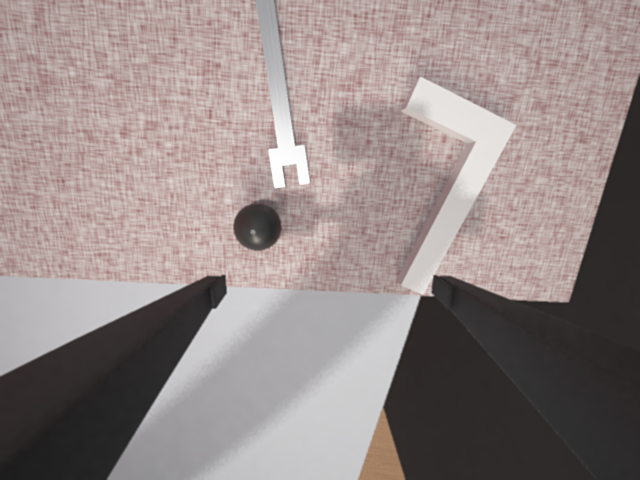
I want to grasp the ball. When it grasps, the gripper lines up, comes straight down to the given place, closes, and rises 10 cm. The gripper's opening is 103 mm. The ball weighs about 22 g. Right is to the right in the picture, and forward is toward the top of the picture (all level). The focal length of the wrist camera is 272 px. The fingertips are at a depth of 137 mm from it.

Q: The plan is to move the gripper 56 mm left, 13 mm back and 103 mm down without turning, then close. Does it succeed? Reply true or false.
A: false
